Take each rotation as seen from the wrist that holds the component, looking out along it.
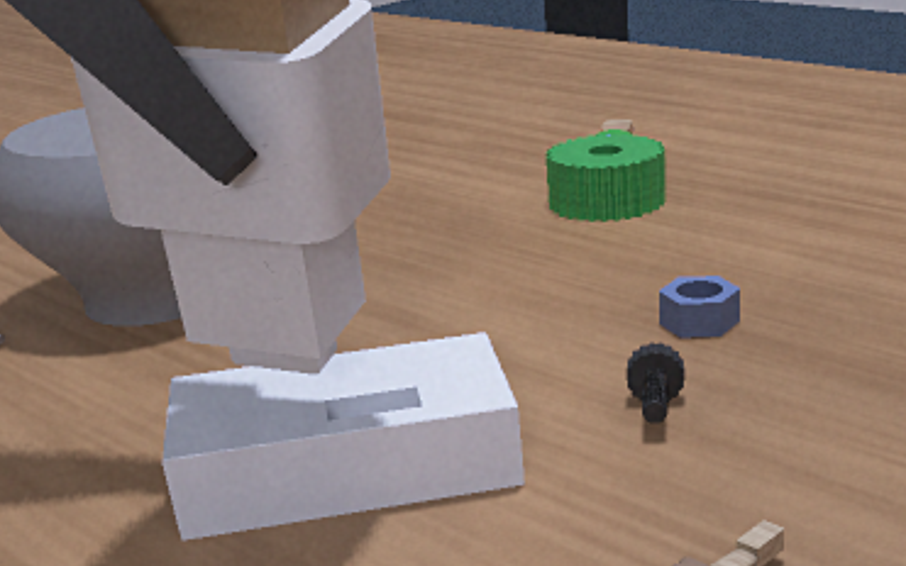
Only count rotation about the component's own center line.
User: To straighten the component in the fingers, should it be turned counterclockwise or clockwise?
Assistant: counterclockwise

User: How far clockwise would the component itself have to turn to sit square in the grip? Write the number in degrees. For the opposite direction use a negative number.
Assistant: -27.6
